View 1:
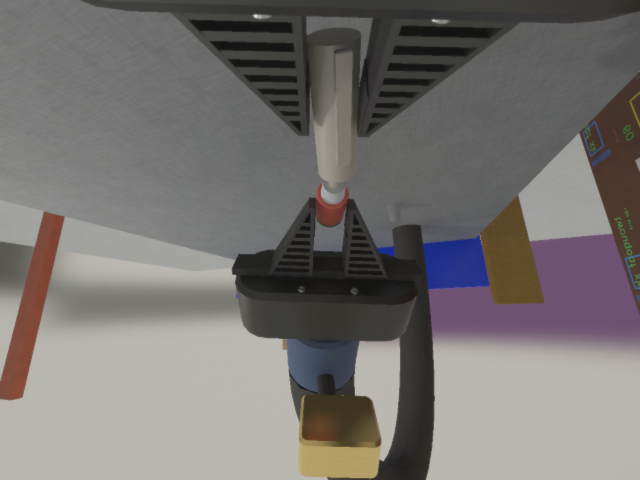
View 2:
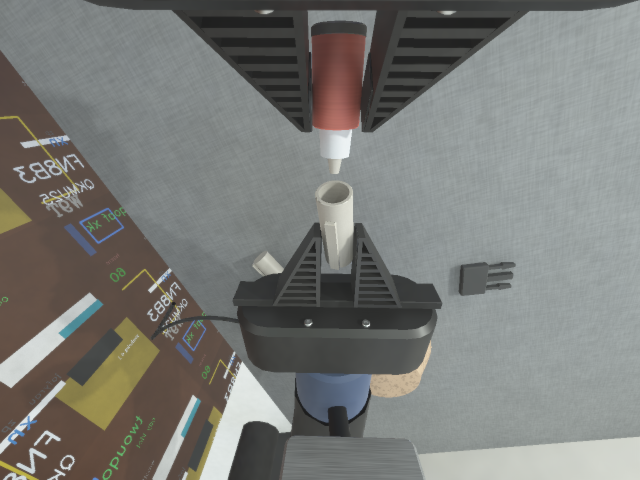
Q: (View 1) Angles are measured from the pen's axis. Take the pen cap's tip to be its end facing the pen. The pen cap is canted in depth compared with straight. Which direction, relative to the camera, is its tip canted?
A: Toward the camera
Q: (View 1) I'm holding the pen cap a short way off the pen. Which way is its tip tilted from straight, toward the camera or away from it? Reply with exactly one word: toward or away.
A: toward
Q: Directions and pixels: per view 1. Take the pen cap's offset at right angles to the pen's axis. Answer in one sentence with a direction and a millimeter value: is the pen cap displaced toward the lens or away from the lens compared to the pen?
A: It is displaced 2.3 mm toward the lens.
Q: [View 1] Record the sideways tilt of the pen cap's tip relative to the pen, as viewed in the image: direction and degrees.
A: Right, 9°
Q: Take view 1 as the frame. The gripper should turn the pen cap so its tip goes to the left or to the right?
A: So the tip goes to the left.
